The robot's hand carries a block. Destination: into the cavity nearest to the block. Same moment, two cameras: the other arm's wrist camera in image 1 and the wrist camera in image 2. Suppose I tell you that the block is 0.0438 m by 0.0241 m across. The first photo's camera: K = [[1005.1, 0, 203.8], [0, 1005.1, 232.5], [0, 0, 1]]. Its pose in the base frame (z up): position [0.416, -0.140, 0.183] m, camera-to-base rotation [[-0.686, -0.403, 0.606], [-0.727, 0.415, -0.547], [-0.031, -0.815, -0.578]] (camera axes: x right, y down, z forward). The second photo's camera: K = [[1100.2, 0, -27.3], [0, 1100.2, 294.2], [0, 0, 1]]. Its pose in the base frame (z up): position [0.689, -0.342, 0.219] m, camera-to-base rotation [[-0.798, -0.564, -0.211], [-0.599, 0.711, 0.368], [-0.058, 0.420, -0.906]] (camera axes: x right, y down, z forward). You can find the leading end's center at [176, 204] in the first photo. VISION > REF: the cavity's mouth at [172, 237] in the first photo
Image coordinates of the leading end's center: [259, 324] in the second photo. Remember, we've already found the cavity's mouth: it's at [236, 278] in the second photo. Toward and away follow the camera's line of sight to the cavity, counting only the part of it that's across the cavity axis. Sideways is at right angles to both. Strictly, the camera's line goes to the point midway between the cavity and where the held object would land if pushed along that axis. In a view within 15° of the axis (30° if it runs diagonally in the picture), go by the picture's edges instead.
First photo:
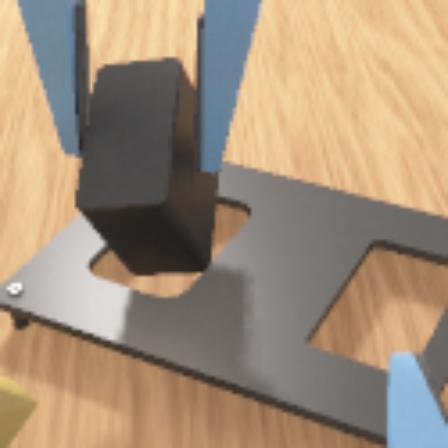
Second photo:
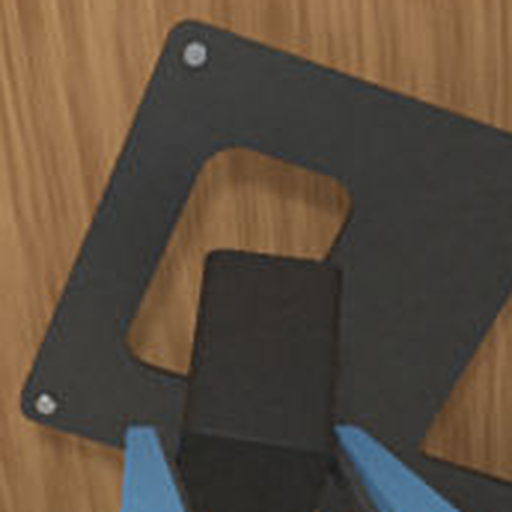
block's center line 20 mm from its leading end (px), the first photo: [153, 168]
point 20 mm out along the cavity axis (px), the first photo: [169, 179]
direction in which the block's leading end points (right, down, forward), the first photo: [0.28, 0.45, 0.85]
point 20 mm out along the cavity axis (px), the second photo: [253, 321]
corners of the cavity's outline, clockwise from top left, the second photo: [215, 137], [366, 190], [254, 404], [116, 359]
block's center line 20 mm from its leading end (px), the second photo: [250, 411]
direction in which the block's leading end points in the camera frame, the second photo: [0.23, -0.78, 0.58]
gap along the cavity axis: 14 mm
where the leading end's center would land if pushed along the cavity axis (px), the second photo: [247, 294]
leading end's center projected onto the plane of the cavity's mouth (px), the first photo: [178, 245]
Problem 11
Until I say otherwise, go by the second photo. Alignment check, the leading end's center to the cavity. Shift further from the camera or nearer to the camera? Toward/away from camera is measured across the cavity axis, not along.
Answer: nearer
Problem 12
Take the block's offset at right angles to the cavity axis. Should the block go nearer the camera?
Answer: Yes
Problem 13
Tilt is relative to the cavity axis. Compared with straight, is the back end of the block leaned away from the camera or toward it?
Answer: Away from the camera
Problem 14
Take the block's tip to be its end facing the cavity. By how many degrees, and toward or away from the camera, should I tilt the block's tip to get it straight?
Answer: 22 degrees, away from the camera.
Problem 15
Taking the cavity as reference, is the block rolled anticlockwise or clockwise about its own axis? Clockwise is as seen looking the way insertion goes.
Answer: anticlockwise
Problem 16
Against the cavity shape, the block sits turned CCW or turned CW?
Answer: CCW
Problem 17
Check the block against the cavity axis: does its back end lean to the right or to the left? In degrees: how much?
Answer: 21° left
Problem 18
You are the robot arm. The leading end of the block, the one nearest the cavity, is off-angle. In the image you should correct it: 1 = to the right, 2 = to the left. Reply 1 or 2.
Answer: 2
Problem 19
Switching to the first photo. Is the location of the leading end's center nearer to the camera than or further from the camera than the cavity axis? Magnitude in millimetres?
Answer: 4 mm nearer
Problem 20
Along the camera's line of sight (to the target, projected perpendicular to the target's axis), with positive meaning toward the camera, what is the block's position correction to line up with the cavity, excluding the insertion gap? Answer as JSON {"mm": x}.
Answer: {"mm": -4}
